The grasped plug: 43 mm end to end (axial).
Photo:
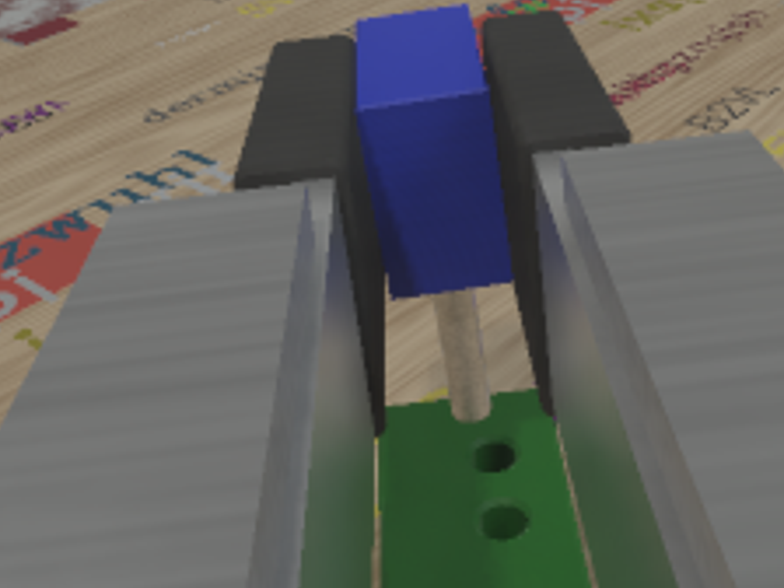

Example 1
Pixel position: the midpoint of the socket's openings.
(497, 484)

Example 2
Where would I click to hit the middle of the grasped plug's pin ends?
(467, 378)

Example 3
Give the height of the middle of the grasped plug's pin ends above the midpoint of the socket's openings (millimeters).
16

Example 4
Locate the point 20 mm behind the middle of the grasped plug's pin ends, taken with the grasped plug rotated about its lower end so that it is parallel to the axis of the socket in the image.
(452, 238)

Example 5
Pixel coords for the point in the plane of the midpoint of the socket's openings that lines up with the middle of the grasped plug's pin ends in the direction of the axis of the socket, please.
(478, 478)

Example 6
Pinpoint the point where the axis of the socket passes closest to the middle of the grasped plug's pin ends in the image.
(488, 383)

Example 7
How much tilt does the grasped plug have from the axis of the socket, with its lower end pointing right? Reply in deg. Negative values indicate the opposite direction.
2

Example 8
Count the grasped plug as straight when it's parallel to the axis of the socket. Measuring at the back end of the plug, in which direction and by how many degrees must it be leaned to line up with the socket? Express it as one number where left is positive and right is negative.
-2°

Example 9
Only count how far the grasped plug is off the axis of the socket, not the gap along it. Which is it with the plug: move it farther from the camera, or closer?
Move it closer to the camera, 2 mm.

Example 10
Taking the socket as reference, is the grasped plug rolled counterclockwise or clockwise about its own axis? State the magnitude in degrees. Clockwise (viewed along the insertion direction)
0°

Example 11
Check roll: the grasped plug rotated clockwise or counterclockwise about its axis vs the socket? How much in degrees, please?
0°
